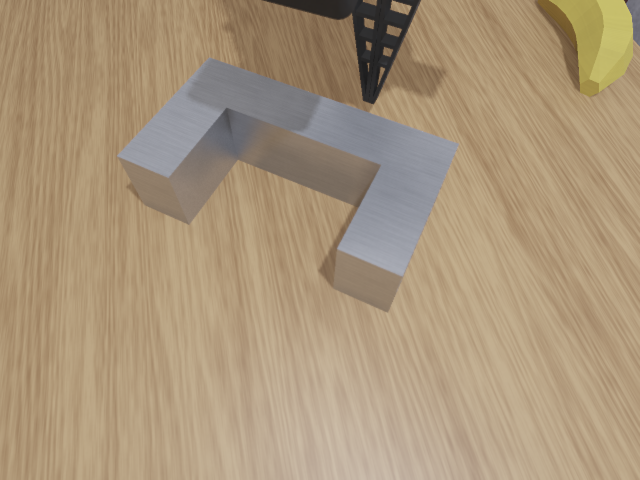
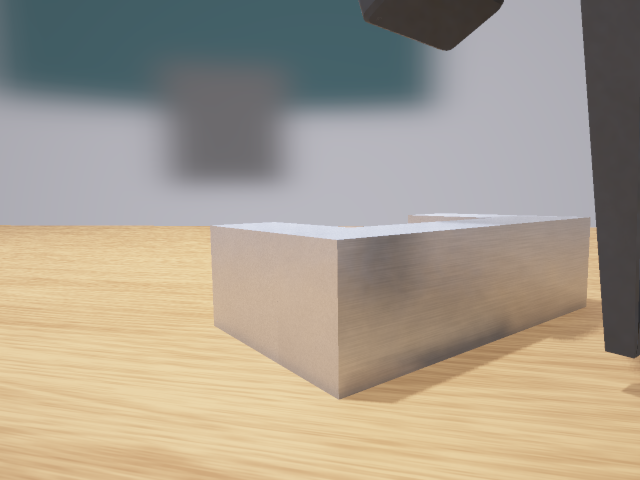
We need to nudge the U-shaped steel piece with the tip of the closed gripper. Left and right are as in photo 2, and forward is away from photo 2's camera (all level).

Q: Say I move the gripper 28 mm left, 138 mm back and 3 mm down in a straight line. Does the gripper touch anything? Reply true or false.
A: true
